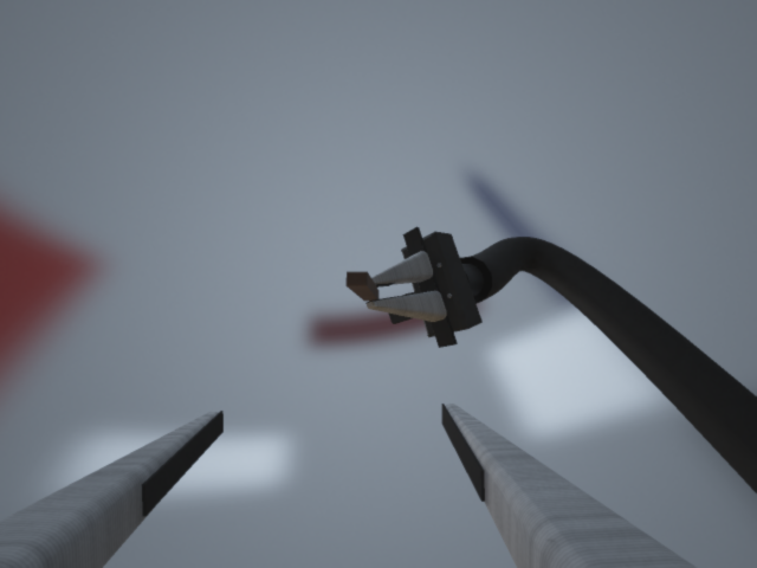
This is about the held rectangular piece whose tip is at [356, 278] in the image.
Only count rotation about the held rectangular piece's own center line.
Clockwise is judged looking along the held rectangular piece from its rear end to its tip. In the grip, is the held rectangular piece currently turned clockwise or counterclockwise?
counterclockwise
